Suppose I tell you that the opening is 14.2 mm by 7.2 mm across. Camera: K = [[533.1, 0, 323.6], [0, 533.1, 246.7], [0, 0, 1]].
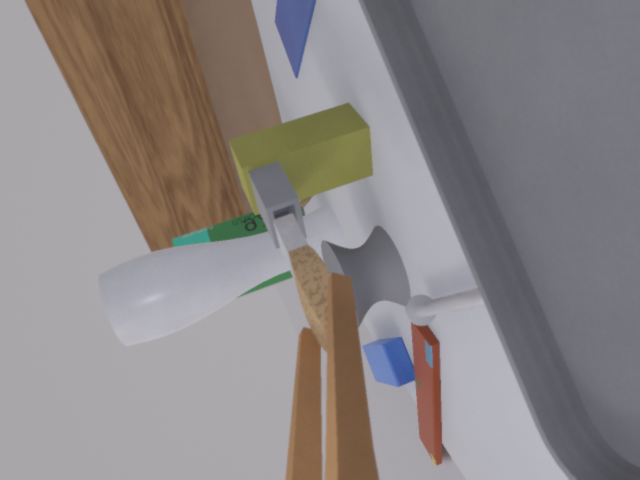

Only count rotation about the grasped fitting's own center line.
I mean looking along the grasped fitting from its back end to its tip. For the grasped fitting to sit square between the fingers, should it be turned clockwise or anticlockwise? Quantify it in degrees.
Clockwise, 29°

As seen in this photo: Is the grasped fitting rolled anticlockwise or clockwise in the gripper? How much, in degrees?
Anticlockwise, 29°

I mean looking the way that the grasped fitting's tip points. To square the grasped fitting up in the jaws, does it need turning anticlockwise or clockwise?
Clockwise
